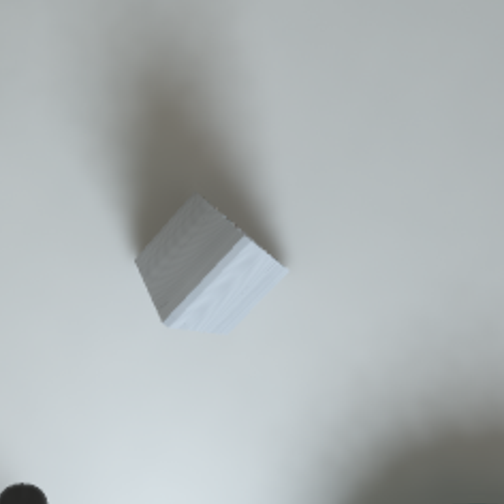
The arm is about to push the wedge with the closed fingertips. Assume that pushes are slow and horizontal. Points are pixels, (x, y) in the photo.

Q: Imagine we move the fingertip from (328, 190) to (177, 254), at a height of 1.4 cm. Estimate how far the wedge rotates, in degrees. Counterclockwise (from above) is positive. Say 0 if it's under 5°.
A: 29
